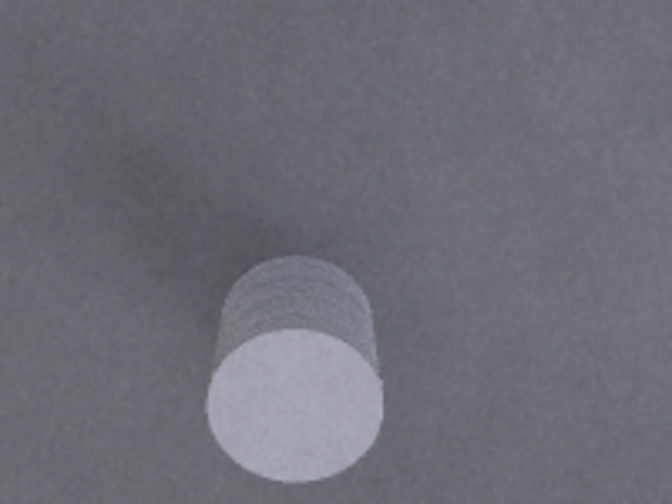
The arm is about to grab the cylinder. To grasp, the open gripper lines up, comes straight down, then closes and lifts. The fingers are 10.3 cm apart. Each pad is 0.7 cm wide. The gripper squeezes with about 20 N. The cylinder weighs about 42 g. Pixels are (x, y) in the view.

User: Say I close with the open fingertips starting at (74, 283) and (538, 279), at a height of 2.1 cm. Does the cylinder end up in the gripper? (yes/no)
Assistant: no
